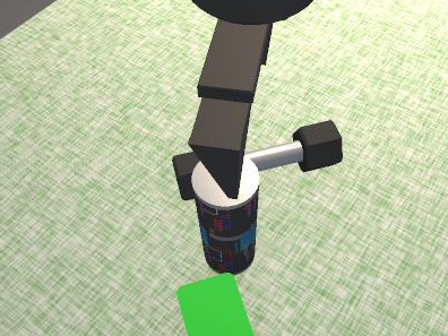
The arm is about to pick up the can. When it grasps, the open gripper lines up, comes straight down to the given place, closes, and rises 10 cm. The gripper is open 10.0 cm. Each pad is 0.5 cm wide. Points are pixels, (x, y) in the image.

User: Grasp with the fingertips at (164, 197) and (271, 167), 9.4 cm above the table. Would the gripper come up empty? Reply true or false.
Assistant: true
